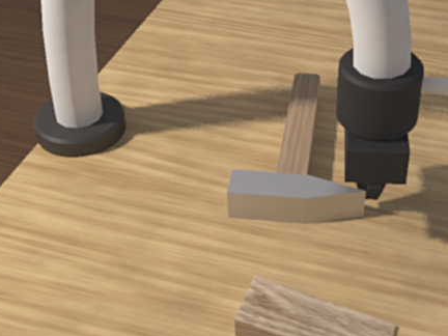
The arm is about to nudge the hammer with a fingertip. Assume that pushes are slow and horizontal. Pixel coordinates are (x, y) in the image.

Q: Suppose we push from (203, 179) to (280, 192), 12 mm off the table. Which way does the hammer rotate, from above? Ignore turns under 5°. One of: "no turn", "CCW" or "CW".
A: no turn
